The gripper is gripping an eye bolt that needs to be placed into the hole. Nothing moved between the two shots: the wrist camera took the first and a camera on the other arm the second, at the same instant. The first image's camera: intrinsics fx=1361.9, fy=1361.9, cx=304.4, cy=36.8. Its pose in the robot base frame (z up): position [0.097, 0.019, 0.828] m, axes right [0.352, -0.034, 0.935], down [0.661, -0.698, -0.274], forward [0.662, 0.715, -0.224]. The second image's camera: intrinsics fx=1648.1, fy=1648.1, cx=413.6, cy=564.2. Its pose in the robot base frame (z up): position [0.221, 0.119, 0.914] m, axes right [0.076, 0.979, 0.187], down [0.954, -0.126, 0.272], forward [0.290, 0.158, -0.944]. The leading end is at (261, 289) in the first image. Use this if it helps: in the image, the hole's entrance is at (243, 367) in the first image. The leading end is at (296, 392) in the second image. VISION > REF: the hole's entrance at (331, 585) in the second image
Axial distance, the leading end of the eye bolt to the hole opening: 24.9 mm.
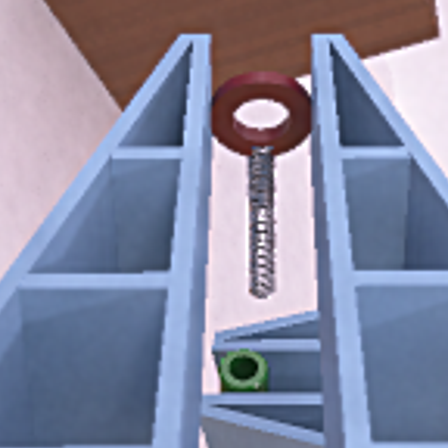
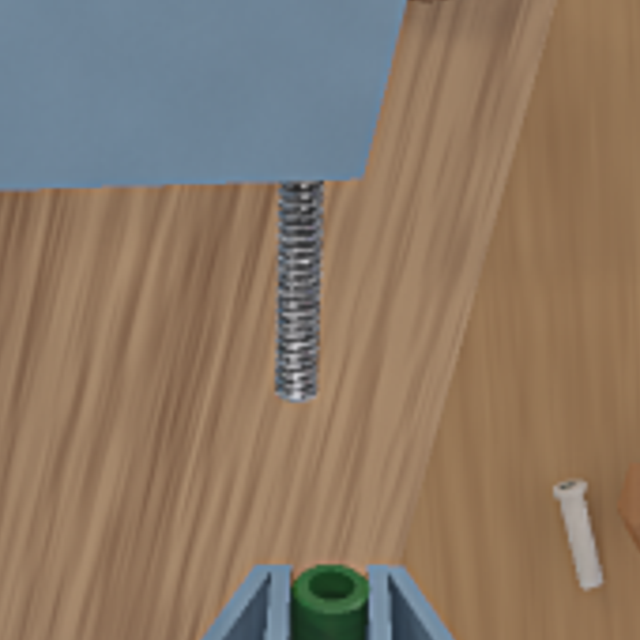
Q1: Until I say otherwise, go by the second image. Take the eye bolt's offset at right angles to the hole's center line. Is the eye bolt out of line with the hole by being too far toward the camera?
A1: Yes
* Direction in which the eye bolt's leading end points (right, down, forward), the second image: [-0.06, 0.79, 0.61]
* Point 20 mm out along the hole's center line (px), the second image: (338, 418)
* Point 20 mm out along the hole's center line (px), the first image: (242, 286)
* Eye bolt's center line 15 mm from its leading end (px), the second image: (299, 241)
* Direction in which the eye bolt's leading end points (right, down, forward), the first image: [-0.02, 0.76, 0.65]
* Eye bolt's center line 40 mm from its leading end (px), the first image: (261, 83)
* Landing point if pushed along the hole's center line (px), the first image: (262, 392)
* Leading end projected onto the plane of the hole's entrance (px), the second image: (291, 607)
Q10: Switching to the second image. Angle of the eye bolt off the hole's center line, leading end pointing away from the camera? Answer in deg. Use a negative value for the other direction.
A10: 0.0
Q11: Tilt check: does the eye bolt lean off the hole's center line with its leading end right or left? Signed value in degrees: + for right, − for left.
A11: 0.0
